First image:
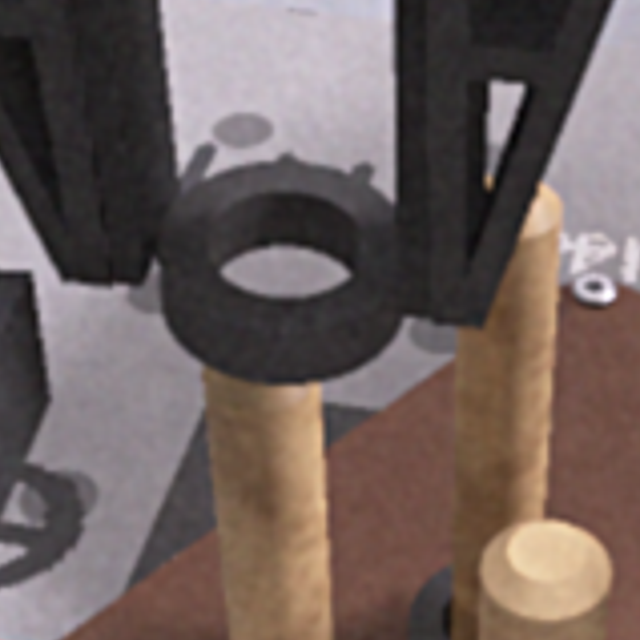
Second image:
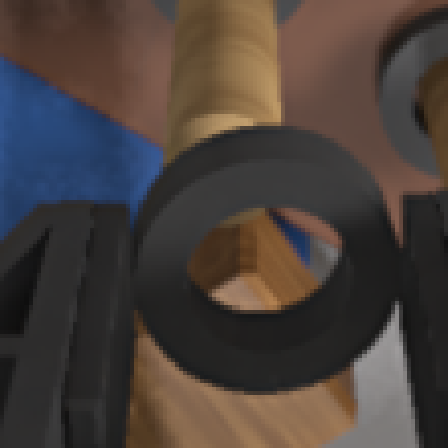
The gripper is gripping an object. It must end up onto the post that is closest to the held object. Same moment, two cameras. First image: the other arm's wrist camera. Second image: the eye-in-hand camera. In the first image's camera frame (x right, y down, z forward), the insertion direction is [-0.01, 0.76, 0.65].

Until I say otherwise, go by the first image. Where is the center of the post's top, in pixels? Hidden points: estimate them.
[258, 355]
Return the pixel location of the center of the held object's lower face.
[284, 299]
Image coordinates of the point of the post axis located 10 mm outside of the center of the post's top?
[250, 253]
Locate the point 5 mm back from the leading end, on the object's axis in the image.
[285, 249]
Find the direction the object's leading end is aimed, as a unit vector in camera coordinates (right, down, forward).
[-0.08, 0.71, 0.70]
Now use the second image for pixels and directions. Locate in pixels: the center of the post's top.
[222, 180]
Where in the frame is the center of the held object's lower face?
[261, 240]
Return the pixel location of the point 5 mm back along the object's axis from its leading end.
[268, 276]
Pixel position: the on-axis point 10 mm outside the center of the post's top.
[220, 239]
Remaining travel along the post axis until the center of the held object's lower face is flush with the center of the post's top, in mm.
7.3 mm
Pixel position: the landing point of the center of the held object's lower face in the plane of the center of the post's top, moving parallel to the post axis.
[260, 198]
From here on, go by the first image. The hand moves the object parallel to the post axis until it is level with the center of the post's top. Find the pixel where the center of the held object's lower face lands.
[289, 372]
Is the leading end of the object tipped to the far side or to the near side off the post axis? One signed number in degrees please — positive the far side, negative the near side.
4
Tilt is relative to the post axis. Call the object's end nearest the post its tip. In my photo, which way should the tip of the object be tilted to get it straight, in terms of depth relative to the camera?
Toward the camera
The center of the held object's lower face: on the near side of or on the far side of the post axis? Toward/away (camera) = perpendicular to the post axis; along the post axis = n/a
near side
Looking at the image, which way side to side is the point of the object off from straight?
Left
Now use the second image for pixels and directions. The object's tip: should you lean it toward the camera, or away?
away
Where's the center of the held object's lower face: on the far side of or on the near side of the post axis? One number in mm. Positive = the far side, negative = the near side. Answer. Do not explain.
1.4
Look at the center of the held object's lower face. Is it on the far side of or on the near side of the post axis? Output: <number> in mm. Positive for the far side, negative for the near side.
1.4
